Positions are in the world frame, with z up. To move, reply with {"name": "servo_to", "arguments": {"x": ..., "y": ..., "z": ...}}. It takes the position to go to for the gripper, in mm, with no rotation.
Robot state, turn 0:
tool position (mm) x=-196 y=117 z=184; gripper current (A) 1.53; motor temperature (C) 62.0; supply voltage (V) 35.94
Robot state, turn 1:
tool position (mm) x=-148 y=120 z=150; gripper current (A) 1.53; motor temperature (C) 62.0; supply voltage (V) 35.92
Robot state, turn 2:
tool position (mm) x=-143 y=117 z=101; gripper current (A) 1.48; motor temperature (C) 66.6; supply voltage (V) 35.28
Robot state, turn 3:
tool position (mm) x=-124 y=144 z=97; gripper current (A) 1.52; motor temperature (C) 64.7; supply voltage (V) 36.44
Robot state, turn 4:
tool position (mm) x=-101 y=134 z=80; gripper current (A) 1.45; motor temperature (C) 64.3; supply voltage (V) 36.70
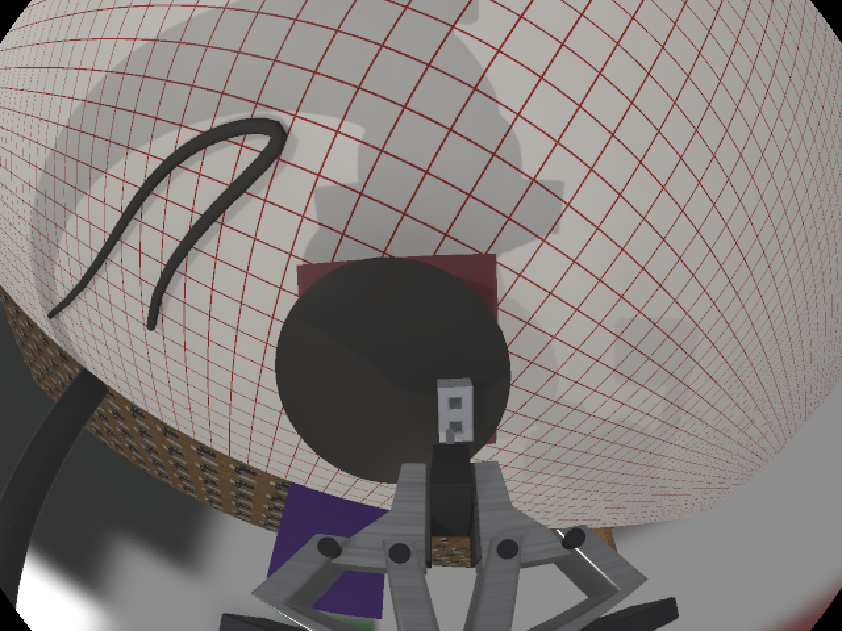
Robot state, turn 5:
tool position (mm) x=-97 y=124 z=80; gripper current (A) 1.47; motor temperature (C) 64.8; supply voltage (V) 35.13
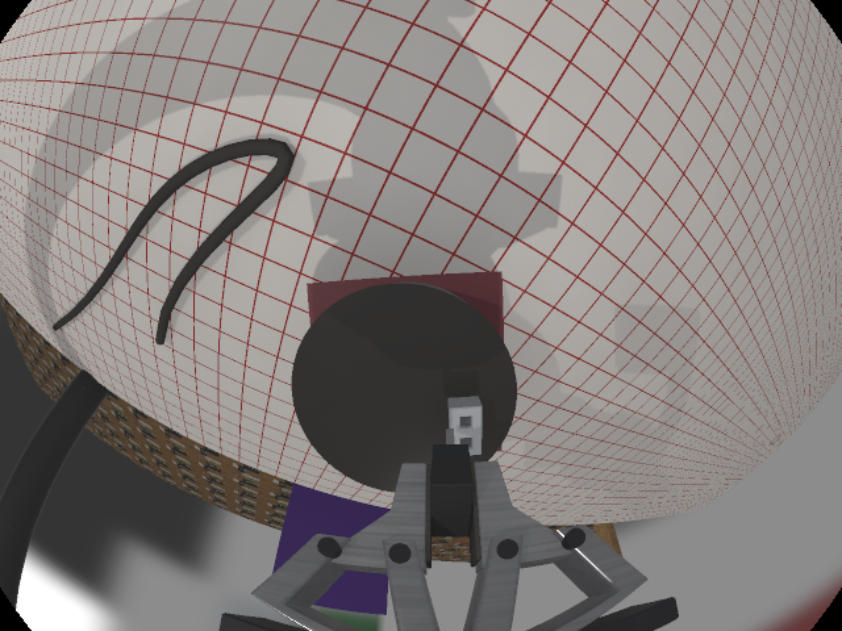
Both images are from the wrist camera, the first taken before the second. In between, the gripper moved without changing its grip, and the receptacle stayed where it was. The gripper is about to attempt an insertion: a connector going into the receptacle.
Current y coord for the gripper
124
